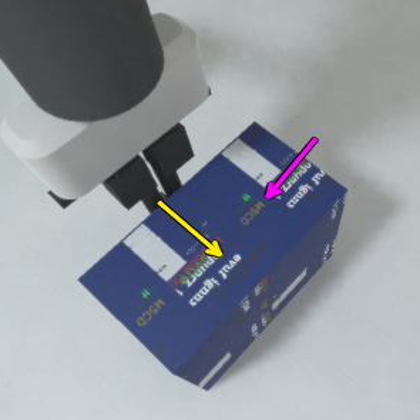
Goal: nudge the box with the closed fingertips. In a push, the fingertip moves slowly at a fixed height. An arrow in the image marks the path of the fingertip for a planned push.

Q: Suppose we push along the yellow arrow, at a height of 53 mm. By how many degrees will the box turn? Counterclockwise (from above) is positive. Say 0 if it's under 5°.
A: 0
